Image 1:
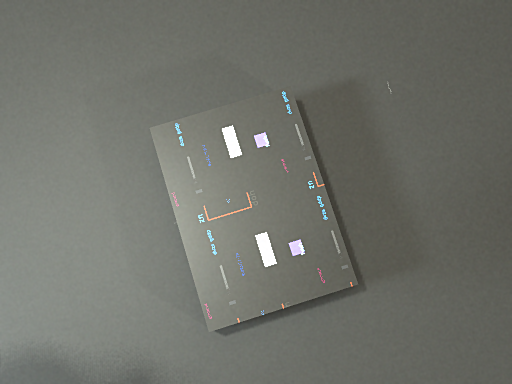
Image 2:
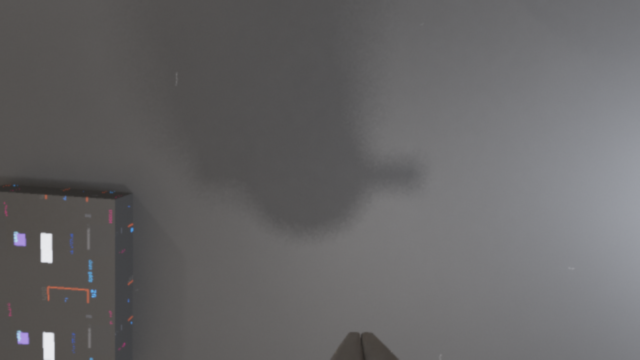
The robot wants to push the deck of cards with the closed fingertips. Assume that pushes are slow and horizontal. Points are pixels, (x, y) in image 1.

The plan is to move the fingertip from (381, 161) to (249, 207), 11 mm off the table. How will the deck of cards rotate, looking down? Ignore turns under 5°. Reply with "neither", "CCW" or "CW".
neither
